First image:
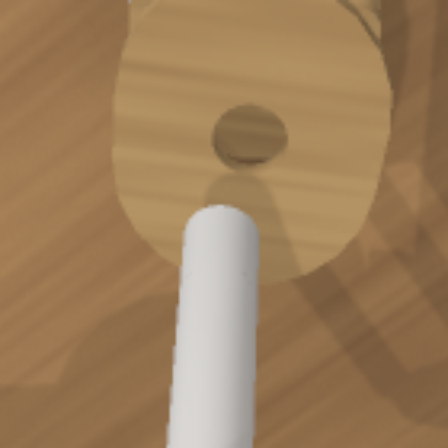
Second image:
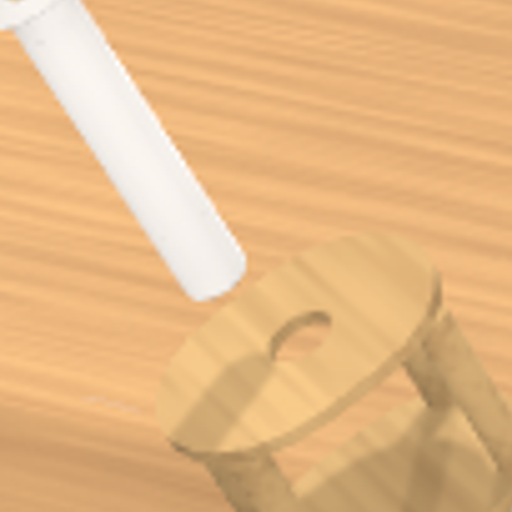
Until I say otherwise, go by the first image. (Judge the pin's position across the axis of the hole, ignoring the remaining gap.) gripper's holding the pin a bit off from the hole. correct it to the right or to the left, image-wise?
to the right
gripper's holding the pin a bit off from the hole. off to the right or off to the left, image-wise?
to the left
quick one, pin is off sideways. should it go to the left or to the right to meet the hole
to the right
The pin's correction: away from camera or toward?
Toward the camera.
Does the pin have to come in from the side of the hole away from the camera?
Yes
